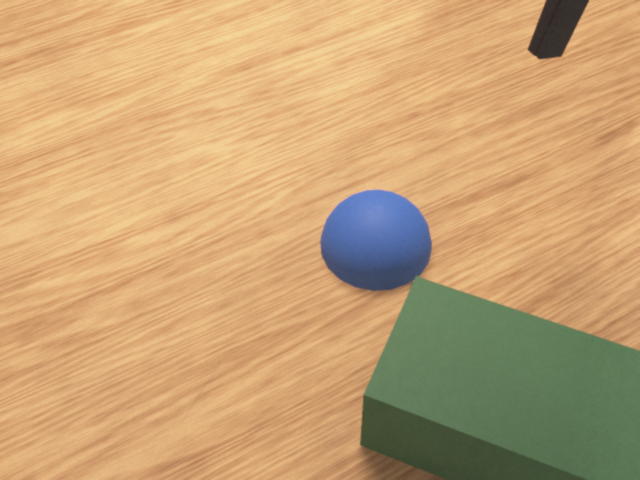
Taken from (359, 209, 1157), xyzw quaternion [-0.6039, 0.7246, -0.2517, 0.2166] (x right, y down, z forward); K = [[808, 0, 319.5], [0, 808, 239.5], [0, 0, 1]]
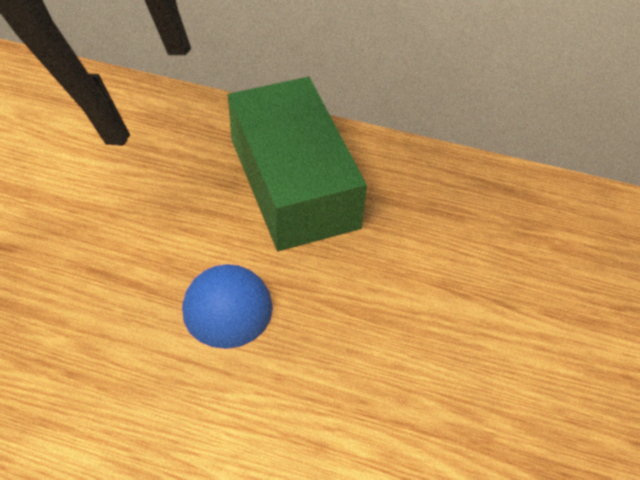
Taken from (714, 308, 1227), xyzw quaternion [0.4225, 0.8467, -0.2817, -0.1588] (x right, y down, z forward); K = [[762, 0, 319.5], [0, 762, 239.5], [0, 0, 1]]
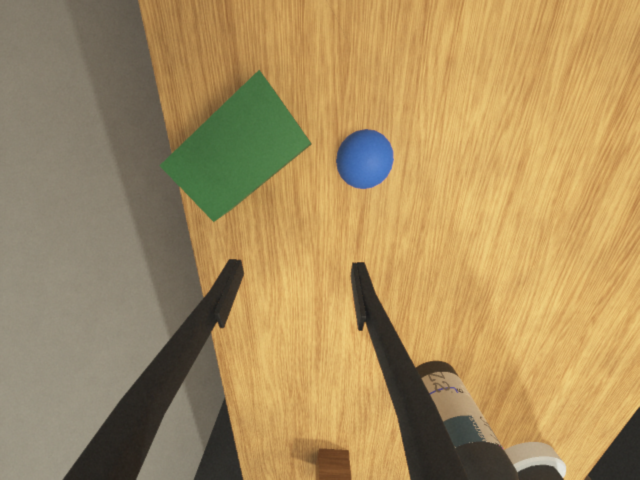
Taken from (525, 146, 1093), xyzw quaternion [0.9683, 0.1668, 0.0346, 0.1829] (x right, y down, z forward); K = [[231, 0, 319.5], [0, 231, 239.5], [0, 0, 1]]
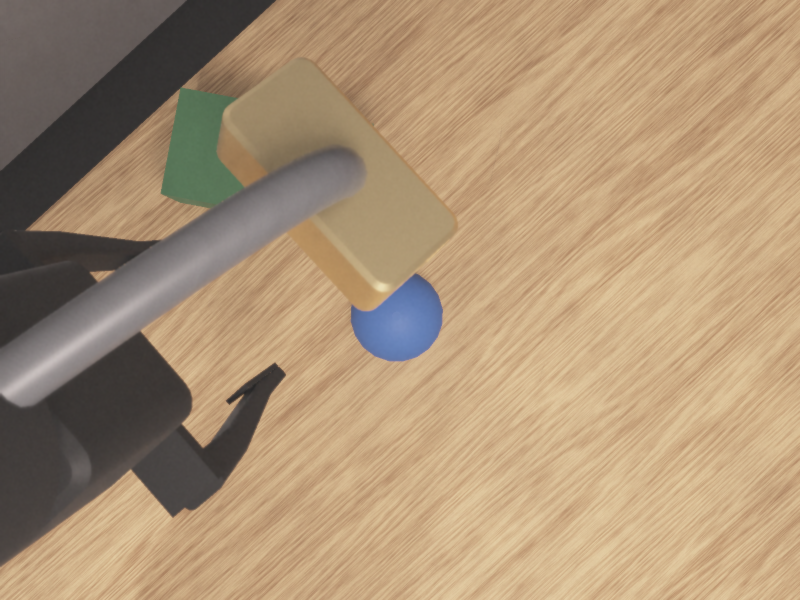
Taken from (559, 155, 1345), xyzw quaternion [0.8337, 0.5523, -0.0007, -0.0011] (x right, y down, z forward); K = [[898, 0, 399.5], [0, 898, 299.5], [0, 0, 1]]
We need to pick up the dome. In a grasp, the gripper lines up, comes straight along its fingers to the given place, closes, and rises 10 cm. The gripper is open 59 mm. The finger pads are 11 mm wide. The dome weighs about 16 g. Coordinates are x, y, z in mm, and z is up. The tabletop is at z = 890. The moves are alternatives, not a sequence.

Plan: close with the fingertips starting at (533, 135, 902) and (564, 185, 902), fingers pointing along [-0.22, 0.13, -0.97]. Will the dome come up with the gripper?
No

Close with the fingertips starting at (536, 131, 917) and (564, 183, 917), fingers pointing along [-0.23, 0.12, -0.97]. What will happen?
The fingers miss it, and close on air.
